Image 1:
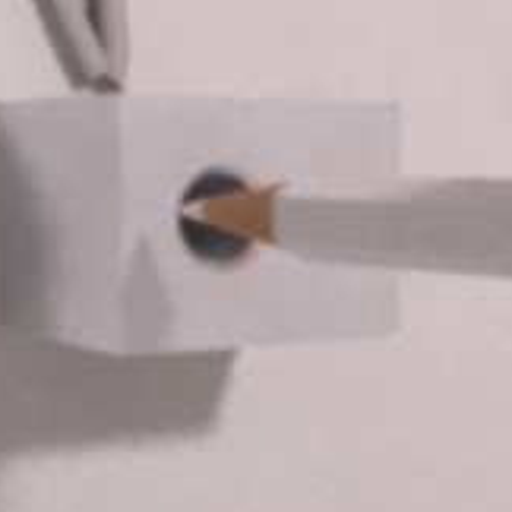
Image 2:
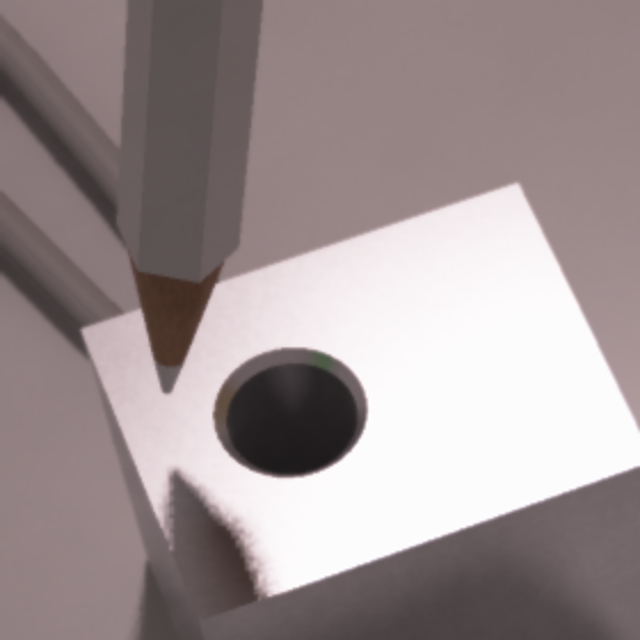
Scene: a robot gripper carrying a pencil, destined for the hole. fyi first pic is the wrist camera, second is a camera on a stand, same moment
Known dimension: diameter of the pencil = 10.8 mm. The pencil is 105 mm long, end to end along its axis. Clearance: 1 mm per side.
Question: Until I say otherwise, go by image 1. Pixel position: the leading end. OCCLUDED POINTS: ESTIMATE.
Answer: [182, 209]
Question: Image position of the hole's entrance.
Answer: [224, 217]
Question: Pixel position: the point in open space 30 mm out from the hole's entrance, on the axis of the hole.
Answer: [341, 226]
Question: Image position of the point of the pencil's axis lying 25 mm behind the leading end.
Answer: [311, 217]
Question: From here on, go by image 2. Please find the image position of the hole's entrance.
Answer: [290, 412]
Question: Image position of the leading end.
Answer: [166, 389]
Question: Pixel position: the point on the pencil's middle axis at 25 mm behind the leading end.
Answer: [178, 223]
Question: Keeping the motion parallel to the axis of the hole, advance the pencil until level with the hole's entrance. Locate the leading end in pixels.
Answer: [178, 435]
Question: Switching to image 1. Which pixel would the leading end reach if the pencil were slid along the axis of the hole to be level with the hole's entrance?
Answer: [154, 207]
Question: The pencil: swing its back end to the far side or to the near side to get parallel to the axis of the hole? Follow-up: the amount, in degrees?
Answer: Near side, 11°
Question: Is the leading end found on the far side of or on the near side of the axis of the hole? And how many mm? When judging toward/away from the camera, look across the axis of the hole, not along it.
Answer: Near side, 11.0 mm
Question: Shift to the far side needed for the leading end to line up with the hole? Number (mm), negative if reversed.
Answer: 11.0
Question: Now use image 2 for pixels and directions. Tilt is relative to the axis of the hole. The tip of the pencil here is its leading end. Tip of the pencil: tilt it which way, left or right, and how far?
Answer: 11° to the right
